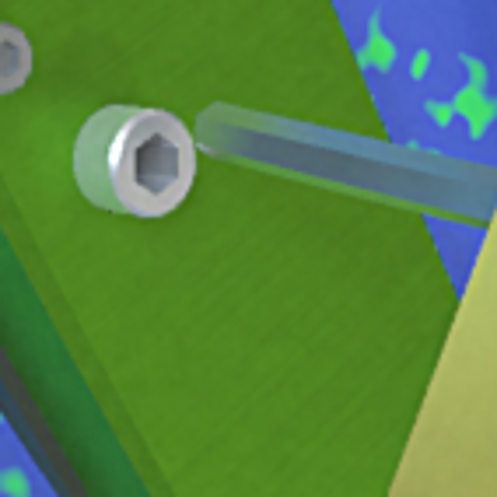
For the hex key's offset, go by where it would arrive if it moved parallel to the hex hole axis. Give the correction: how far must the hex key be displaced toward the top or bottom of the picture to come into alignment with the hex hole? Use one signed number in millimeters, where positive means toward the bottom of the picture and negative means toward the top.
+3 mm

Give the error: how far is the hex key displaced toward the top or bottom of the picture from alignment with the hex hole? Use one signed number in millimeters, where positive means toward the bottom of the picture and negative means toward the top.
-3 mm

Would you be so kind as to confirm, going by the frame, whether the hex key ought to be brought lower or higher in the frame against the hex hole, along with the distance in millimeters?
Lower, 3 mm

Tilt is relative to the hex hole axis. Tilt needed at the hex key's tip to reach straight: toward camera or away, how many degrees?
Away, 3°

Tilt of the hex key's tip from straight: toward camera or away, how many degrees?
Toward, 3°

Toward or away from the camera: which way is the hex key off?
Away from the camera

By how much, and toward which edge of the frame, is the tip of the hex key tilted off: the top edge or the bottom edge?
5° toward the top edge
